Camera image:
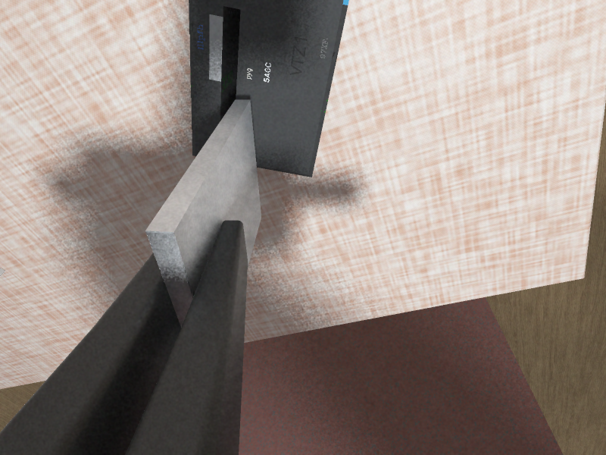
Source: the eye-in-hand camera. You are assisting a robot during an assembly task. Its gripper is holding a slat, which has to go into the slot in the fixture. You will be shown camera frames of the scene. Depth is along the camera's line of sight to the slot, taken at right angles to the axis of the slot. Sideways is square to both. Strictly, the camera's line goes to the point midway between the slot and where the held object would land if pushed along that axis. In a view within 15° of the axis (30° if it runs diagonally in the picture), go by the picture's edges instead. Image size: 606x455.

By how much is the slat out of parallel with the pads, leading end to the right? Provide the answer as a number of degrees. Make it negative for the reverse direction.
+3
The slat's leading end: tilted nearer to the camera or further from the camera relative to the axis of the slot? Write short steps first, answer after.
Leading end at (249, 164)
30 mm back along its center line: (233, 206)
If it were straight, that would be at (233, 203)
The difference has a component of 2.5 px further from the camera
At about 2.42 px/mm, that's 2.5 / 2.42 = 1.0 mm
Its tail end leans asin(1.0 / 30) = 2° that way, so its leading end points nearer to the camera
Answer: Nearer
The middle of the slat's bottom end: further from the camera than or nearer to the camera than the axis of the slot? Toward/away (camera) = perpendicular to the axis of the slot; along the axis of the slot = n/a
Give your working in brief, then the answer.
Leading end at (249, 164), slot at (228, 87)
Gap along the axis ≈ 10.6 mm
Pushed straight in, it lands at (254, 154)
Its miss has a component of 40.9 px further from the camera
Scale that way ≈ 2.27 px/mm
Offset = 40.9 / 2.27 = 18.0 mm
Answer: Further
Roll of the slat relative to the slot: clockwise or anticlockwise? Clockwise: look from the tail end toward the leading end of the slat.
Anticlockwise
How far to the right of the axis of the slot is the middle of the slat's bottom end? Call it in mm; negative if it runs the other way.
+22.1
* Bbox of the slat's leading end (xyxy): [235, 99, 261, 216]
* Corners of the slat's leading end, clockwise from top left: (235, 99), (250, 99), (261, 216), (249, 216)
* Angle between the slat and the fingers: 3°
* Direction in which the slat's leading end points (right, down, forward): [0.07, -0.62, 0.78]
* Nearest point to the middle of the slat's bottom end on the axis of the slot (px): (221, 95)
